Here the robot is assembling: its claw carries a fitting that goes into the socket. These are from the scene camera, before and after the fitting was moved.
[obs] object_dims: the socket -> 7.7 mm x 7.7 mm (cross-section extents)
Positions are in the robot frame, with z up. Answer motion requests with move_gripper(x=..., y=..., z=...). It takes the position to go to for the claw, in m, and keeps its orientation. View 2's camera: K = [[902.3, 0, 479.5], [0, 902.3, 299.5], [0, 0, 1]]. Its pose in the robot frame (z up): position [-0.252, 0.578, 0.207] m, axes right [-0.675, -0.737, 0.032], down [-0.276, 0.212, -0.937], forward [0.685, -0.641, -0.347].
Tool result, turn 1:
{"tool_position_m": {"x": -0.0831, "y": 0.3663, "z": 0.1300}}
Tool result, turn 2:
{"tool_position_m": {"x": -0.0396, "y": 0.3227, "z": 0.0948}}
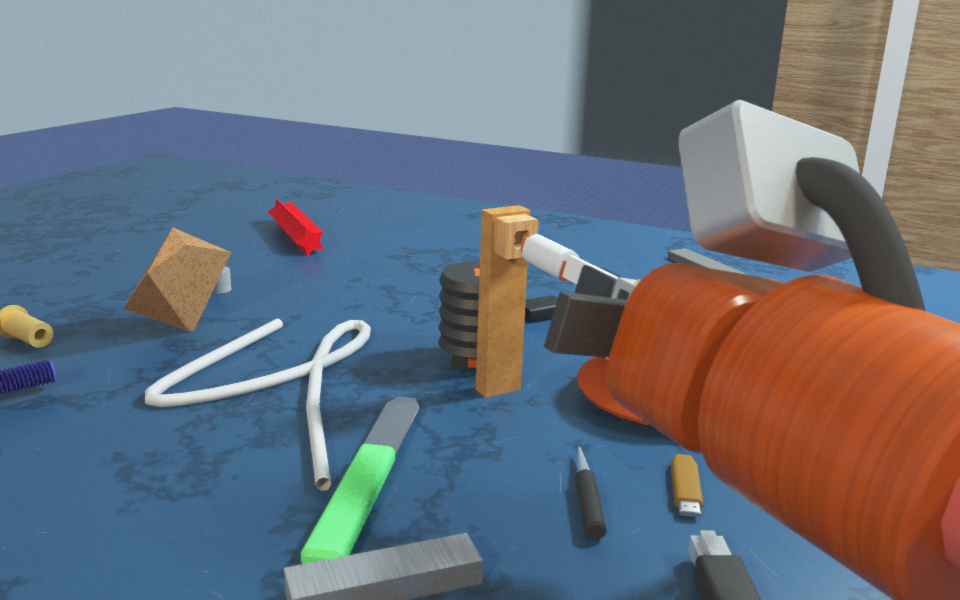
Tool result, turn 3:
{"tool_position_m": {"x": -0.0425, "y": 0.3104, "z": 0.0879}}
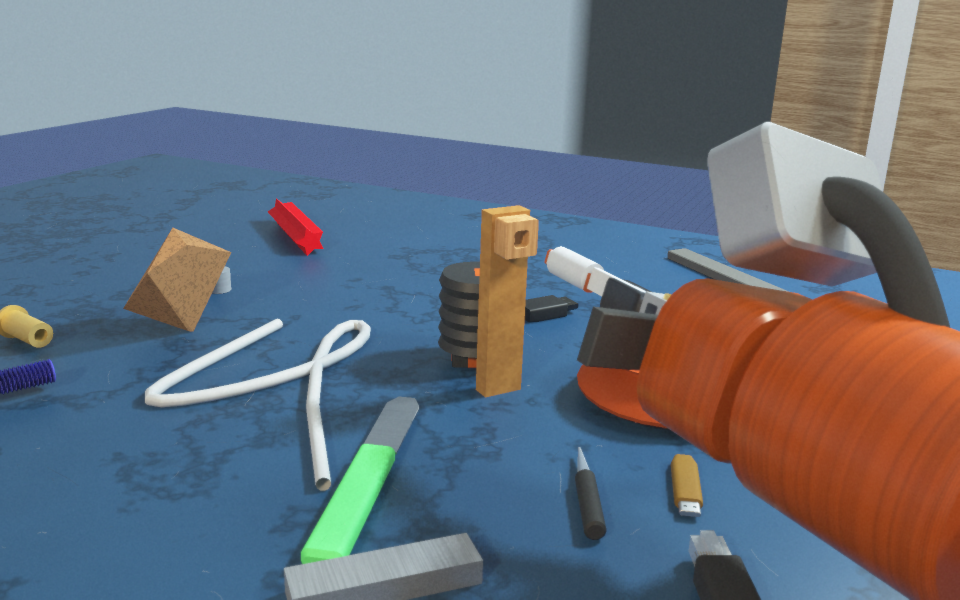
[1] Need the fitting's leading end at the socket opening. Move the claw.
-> move_gripper(x=-0.0186, y=0.3049, z=0.0892)
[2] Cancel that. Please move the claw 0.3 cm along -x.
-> move_gripper(x=-0.0455, y=0.3104, z=0.0879)
